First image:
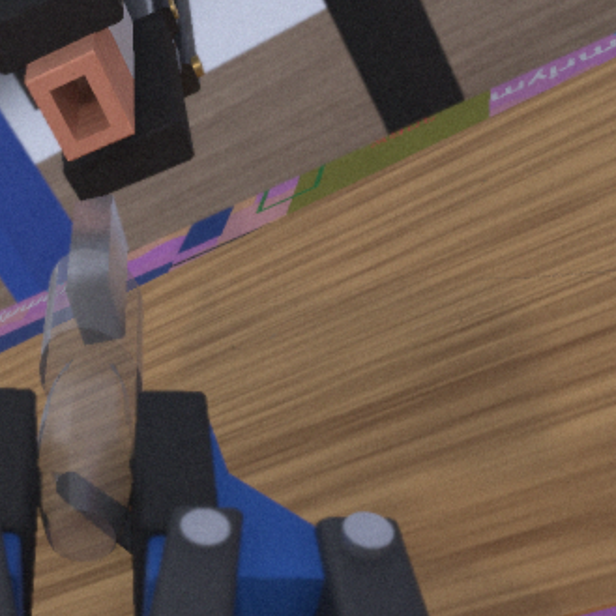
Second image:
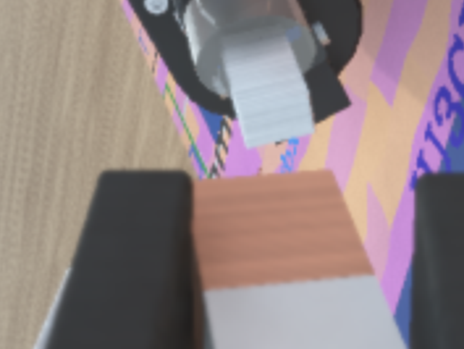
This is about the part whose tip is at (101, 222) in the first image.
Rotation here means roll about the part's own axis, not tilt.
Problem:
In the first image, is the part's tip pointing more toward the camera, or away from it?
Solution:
Away
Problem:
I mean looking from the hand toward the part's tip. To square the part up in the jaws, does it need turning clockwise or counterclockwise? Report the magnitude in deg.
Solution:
Clockwise, 16°
